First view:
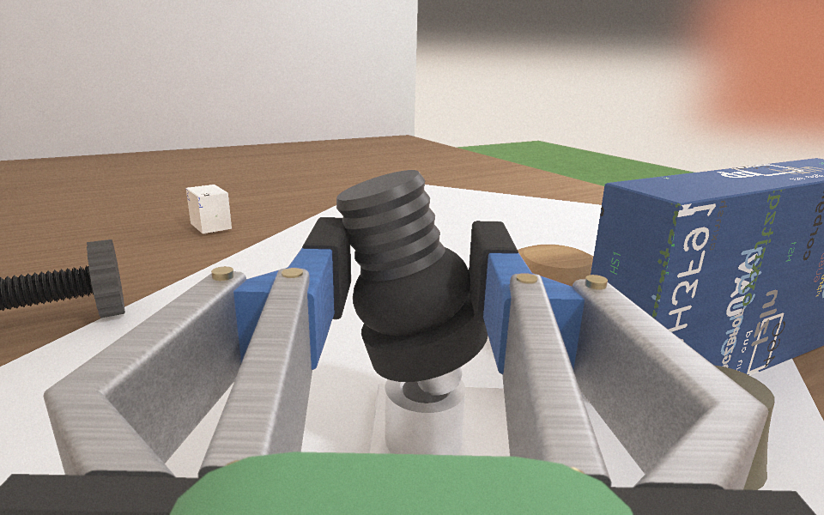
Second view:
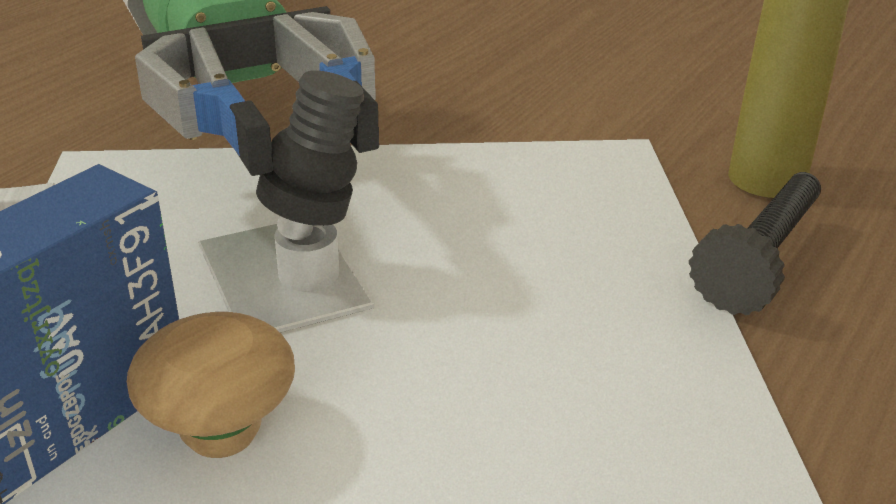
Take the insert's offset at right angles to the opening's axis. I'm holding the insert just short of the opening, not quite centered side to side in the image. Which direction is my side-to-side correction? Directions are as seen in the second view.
Rightward.
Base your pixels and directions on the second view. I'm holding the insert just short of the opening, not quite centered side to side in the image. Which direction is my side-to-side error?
Leftward.
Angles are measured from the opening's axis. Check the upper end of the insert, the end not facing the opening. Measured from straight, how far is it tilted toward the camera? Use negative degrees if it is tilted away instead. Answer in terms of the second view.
-4°
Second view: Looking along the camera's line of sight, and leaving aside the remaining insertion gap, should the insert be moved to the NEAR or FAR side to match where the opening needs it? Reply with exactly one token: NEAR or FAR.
FAR
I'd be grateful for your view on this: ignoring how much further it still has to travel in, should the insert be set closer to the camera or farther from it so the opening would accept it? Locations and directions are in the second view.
farther
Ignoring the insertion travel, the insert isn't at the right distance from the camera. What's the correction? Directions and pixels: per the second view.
Move it farther from the camera.
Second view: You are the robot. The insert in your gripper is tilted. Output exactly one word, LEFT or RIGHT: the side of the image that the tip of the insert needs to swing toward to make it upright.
RIGHT
